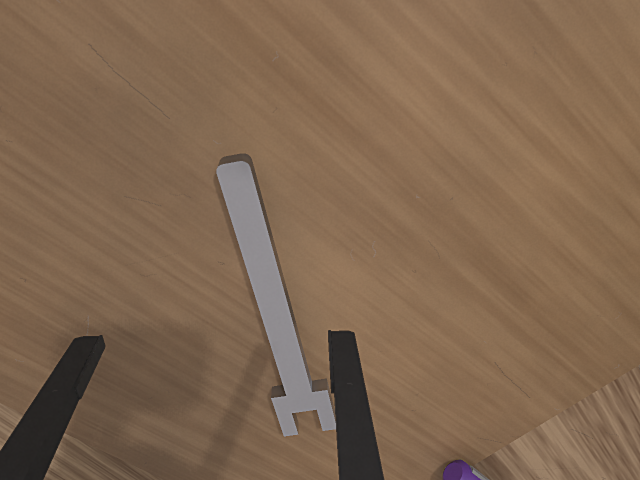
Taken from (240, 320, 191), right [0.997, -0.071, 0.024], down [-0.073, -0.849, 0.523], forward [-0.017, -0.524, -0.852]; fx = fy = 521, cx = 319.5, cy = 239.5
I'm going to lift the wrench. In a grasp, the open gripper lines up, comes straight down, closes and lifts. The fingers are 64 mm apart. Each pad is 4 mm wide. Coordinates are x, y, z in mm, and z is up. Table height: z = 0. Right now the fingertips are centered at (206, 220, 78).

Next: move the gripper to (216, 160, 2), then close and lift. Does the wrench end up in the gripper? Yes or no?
Yes
